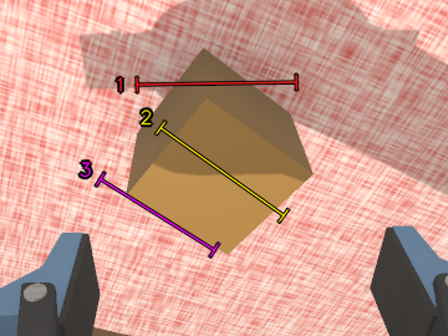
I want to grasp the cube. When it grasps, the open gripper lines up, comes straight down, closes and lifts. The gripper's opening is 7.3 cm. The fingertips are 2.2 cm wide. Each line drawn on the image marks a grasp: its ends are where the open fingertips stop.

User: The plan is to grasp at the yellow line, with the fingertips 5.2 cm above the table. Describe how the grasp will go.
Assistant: It's held firmly, and lifts cleanly.
